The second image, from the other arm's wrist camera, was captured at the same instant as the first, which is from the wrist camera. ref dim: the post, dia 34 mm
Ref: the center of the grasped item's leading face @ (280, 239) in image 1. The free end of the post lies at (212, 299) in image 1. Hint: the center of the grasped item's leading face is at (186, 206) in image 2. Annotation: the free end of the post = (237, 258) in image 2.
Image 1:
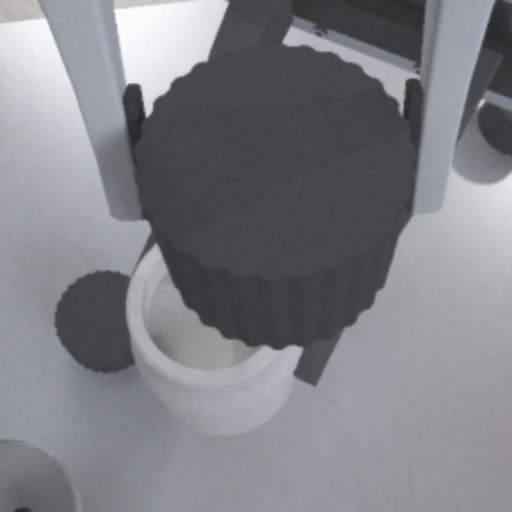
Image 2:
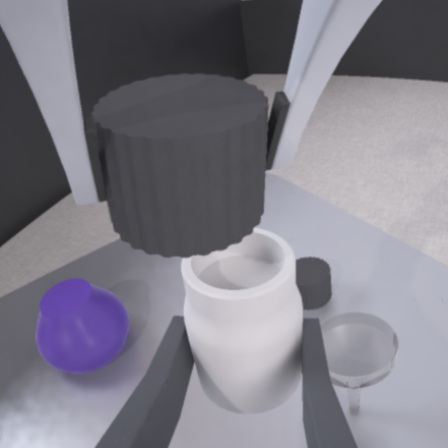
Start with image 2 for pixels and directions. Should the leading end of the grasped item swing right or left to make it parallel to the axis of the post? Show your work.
Leading end at (186, 206)
20 mm back along its center line: (181, 134)
If it were straight, that would be at (176, 132)
The difference has a component of 5.1 px right
At about 4.33 px/mm, that's 5.1 / 4.33 = 1.2 mm
Its rear end leans asin(1.2 / 20) = 3° that way, so its leading end points left
So: Right
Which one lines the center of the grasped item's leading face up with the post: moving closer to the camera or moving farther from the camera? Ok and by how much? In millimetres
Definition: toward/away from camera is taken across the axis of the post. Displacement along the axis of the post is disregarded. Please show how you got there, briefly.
Image 2: leading end at (186, 206), post at (237, 258)
Image 1: leading end at (280, 239), post at (212, 299)
Let g be the gap along the axis, d the offset away from image 2's camera, and s the offset to the right in image 2
s ≈ -12.0 mm
In image 2 it looks 14.0 mm out along the axis: 0.79 g + 0.61 d + 0.04 s = 14.0
In image 1 it looks 7.2 mm out along the axis: 0.3 g - 0.86 d + 0.42 s = 7.2
Solving: g = 23.1 mm, d = -6.2 mm
So: Farther, 6.2 mm
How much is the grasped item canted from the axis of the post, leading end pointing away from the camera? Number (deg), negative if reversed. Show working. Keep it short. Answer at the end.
If it were straight, the grasped item would be seen about 59° from end-on
It's seen about 56° from end-on
Its rear end leans 59 - 56 = 3° closer to the camera, so its leading end points farther from the camera
So: +3
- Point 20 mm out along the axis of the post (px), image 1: (204, 265)
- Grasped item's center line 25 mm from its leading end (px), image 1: (276, 162)
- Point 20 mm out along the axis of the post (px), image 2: (232, 199)
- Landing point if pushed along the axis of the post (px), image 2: (198, 277)
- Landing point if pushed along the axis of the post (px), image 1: (278, 281)
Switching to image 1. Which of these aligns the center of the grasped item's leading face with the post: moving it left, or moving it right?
Left
